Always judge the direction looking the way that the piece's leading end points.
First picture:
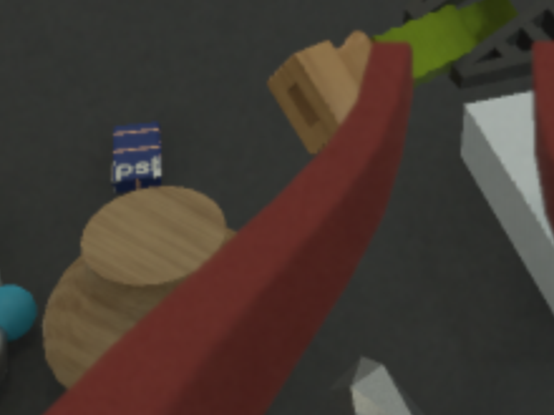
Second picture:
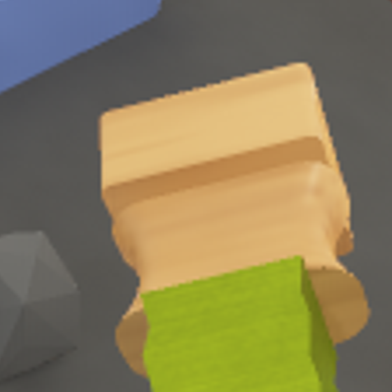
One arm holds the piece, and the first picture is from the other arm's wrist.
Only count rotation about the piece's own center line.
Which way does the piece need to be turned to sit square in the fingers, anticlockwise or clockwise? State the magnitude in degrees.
clockwise, 10°
